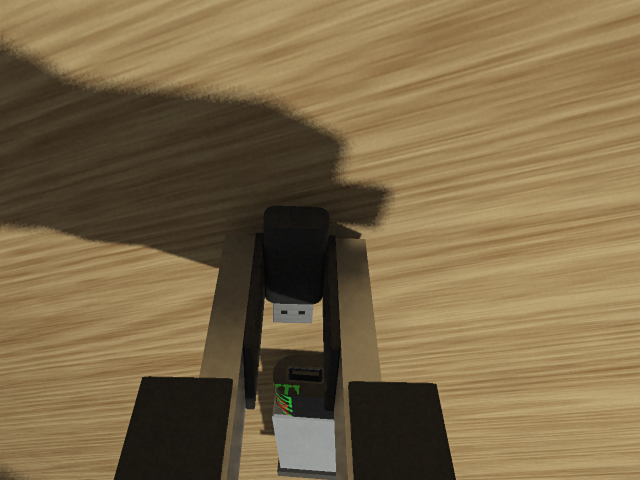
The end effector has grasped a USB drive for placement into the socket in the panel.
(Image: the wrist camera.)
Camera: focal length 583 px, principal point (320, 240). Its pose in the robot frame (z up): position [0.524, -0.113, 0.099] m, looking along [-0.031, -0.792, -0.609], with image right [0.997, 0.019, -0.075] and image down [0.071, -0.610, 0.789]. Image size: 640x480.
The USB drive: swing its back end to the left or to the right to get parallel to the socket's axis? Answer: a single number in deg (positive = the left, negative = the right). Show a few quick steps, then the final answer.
Tip at (292, 317)
30 mm back along its center line: (295, 253)
If it were straight, that would be at (289, 260)
The difference has a component of 6.6 px to the right
At about 3.7 px/mm, that's 6.6 / 3.7 = 1.8 mm
Its back end leans asin(1.8 / 30) = 3° that way, so its tip points to the left
Final answer: 3

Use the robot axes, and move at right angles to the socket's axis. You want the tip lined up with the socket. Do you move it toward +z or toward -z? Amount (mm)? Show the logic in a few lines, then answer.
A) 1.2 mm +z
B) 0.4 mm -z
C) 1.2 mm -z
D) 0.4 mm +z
Move to the right ≈ 3.1 mm, along [0.99, 0.02, -0.14]
Move further from the camera ≈ -1.6 mm, along [-0.14, 0.00, -0.99]
z: 3.1 × -0.14 + -1.6 × -0.99 = 1.2 mm
Final answer: A

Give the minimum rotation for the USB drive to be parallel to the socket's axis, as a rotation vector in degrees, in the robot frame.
[5, 0, 3]

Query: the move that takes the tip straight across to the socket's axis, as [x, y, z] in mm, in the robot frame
[3.3, 0.1, 1.1]

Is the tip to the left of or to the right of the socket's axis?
Left

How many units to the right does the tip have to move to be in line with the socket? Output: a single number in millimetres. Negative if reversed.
3.1

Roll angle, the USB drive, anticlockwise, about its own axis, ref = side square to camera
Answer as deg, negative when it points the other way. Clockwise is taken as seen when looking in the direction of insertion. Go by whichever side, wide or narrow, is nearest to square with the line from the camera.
0

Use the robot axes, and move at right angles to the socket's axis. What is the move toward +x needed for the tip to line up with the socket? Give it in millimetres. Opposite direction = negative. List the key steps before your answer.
Move to the right ≈ 3.1 mm, along [0.99, 0.02, -0.14]
Move further from the camera ≈ -1.6 mm, along [-0.14, 0.00, -0.99]
x: 3.1 × 0.99 + -1.6 × -0.14 = 3.3 mm
Final answer: 3.3

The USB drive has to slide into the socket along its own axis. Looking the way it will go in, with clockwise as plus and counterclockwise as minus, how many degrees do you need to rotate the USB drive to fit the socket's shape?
+4°

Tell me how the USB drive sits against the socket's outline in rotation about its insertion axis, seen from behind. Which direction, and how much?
Counterclockwise, 4 degrees

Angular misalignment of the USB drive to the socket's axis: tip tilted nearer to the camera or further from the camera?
Nearer

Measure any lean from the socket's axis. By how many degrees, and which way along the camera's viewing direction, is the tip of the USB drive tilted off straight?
5° toward the camera

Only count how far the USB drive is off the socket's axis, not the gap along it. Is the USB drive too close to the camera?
No.

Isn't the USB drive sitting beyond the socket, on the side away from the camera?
Yes

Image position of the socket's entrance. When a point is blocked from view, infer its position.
(305, 374)

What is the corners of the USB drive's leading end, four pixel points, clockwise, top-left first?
(273, 310), (312, 312), (312, 324), (273, 322)

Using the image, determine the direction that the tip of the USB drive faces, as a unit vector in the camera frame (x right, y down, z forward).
[-0.06, 0.68, 0.73]

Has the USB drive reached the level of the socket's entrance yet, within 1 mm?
No

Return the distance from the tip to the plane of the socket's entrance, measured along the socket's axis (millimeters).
38.4 mm

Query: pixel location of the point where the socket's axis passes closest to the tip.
(303, 321)

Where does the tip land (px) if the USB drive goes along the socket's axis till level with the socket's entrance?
(296, 371)
